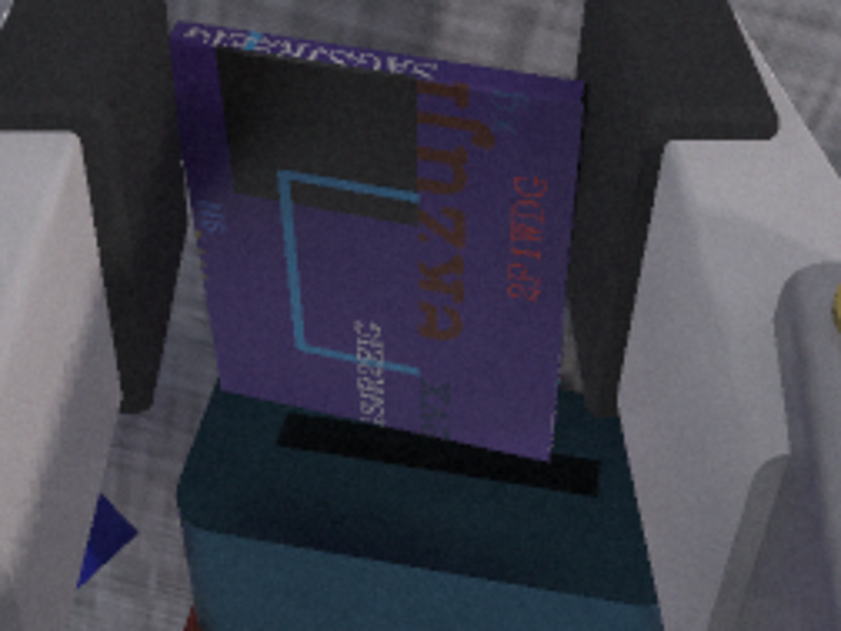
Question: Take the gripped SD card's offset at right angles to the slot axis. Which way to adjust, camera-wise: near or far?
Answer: Far.

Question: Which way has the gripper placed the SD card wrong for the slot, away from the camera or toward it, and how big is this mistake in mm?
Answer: Toward the camera, 4 mm.

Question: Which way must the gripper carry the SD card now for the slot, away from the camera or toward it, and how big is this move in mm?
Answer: Away from the camera, 4 mm.

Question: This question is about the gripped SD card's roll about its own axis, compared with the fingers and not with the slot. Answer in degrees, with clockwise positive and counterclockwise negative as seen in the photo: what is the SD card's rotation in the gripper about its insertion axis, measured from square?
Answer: +15°

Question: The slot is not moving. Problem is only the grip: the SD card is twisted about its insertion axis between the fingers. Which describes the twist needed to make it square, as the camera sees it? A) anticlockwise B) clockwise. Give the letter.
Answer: A

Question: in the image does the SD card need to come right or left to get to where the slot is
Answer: right

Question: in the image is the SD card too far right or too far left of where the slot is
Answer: too far left

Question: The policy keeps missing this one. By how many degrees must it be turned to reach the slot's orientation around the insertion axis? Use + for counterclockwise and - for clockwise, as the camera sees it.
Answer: 5°

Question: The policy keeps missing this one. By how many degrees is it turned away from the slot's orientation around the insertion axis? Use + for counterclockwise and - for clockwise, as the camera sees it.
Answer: -5°
